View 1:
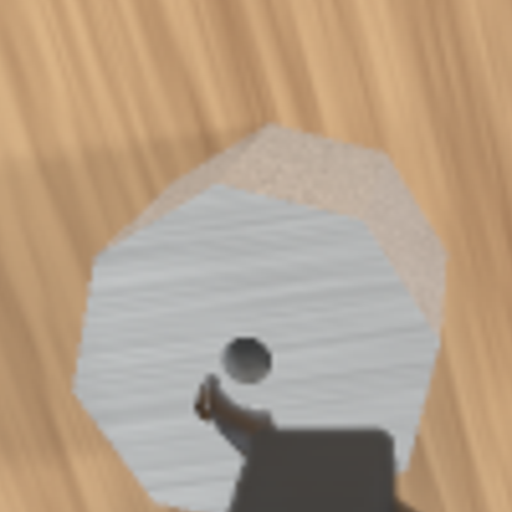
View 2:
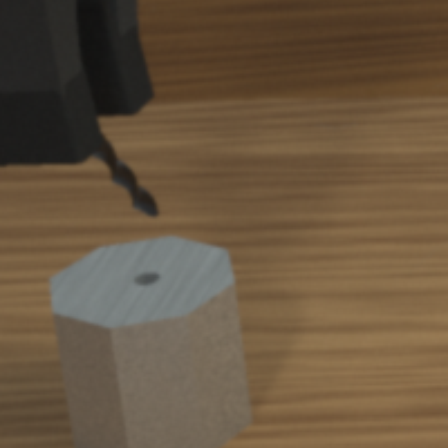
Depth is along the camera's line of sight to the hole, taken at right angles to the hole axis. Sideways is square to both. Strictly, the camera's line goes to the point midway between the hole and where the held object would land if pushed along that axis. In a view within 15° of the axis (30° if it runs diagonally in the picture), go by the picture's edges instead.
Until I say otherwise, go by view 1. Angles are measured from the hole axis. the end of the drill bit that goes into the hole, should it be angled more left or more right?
right
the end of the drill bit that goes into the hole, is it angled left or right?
left
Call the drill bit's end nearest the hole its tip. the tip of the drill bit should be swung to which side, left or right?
right
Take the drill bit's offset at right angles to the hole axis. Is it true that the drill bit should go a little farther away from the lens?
Yes
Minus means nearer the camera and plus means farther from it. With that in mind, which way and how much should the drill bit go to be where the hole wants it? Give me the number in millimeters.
+1.7 mm
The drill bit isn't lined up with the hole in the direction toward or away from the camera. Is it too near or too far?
Too near
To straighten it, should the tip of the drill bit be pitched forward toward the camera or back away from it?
The tip should be pitched forward toward the camera.
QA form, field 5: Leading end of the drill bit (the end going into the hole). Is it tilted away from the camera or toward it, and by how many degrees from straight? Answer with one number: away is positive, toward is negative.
18.0°
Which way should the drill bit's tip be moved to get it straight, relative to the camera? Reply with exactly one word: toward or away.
toward
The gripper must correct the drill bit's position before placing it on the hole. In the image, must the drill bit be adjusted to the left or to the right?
To the right
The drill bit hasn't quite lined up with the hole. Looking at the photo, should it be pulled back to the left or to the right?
It should be pulled back to the right.
